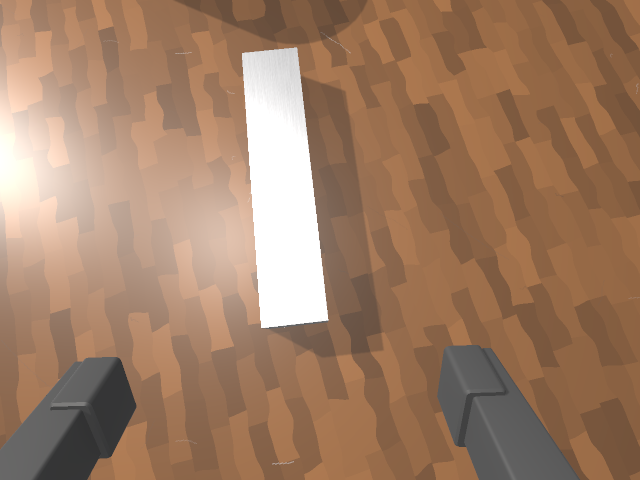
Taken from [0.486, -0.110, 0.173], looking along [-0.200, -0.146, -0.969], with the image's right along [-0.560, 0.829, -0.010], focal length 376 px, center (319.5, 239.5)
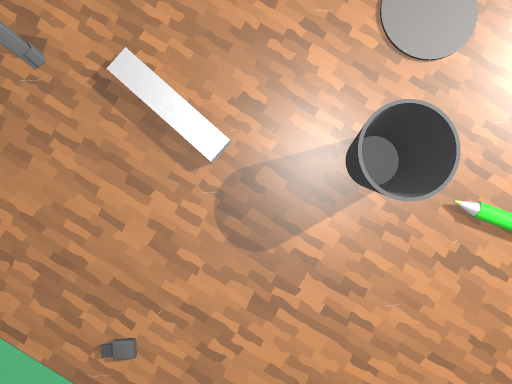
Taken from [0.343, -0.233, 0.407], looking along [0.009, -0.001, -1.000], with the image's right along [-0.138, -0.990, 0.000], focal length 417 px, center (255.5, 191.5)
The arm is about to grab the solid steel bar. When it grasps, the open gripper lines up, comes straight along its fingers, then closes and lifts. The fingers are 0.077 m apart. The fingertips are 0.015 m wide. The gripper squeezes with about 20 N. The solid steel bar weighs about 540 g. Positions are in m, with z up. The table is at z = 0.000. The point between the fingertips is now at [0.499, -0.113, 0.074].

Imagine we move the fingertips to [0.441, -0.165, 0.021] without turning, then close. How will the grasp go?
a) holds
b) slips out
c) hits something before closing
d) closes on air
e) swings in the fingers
a
